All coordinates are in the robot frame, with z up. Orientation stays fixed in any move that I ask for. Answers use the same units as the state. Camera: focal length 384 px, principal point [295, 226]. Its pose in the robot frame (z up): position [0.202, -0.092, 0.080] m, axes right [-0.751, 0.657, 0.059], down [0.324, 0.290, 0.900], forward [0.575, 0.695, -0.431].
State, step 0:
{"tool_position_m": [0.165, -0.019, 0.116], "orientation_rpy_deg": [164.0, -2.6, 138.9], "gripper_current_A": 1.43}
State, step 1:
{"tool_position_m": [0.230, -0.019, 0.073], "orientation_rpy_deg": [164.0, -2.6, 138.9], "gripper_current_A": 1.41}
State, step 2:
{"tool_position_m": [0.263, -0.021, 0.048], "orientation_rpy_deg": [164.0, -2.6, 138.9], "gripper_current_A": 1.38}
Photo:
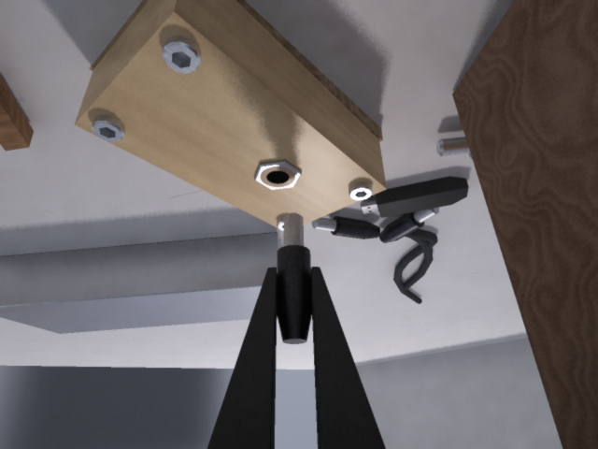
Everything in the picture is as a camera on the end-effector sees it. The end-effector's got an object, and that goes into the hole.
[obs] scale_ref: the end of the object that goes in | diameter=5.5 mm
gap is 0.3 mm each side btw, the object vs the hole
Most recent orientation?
[164.0, -2.6, 138.9]
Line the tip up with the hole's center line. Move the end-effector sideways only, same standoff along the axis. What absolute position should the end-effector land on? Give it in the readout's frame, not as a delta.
[0.261, -0.030, 0.047]
